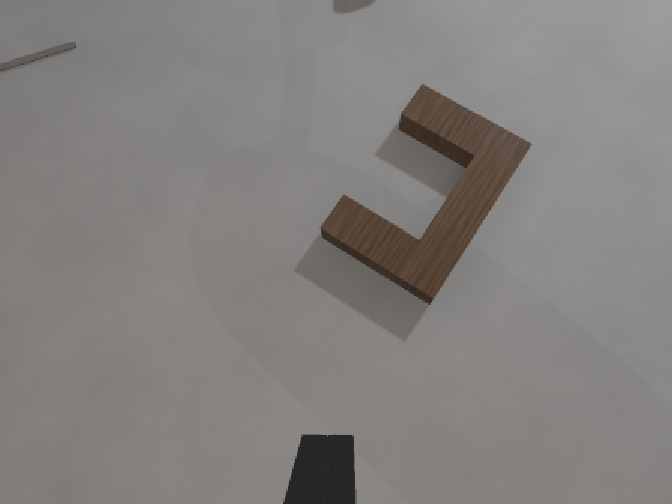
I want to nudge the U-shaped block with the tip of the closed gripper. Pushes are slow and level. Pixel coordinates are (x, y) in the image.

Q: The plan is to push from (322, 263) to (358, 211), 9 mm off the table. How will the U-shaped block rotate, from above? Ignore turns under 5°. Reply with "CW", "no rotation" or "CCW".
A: CW
